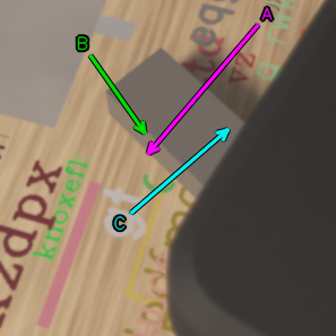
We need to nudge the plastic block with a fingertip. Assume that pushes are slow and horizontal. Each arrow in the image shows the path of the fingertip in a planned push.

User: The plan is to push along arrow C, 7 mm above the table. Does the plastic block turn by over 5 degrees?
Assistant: Yes
